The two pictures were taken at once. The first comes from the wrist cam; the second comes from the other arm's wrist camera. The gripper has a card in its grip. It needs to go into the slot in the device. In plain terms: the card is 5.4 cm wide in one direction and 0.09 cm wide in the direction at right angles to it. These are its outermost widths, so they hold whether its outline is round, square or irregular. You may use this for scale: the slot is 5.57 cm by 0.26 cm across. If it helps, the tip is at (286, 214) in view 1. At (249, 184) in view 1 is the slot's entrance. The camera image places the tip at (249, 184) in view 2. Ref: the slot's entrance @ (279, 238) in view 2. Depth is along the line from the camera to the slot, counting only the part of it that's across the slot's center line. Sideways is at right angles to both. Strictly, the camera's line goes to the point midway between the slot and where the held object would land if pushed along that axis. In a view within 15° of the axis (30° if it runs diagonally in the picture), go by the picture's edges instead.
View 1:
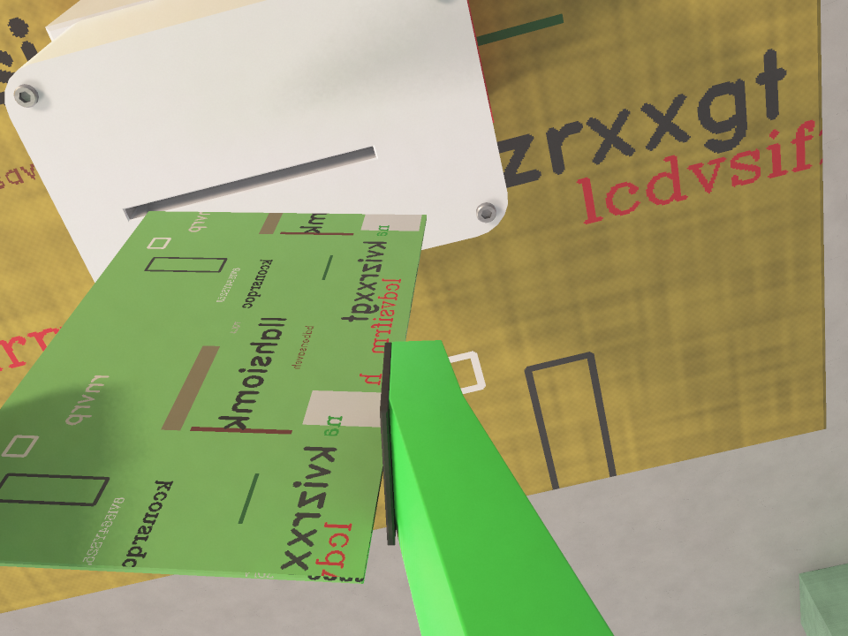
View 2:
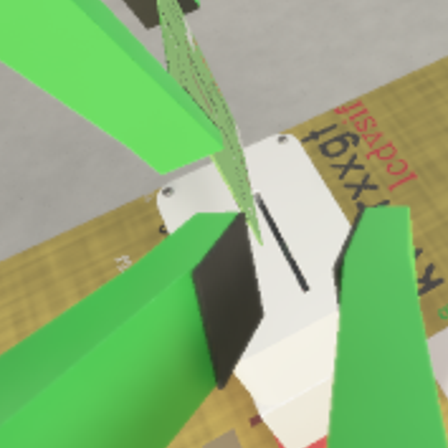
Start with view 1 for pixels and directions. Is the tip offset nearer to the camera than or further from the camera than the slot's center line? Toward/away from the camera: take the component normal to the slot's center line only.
Nearer

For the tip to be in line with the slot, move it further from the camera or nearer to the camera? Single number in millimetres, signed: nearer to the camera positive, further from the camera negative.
-5.9

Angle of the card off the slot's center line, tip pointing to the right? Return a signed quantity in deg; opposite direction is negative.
+7

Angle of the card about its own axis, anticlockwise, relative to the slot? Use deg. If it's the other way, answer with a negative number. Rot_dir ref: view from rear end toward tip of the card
-12

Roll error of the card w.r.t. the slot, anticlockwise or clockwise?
Clockwise

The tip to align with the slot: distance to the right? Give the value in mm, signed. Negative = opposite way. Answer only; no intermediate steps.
-8.6

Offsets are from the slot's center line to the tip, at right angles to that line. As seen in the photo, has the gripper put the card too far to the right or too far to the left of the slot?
It has put it too far to the right.

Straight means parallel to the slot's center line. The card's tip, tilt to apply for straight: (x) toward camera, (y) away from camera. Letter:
y
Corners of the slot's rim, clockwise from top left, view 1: (124, 209), (373, 146), (376, 158), (129, 220)
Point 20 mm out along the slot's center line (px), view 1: (237, 224)
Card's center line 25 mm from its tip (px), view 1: (254, 282)
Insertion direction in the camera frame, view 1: [-0.05, -0.52, 0.85]
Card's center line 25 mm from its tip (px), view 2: (228, 144)
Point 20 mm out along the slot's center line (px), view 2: (262, 206)
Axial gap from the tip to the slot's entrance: 22.3 mm
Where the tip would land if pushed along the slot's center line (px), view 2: (268, 221)
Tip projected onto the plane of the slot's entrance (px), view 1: (295, 170)
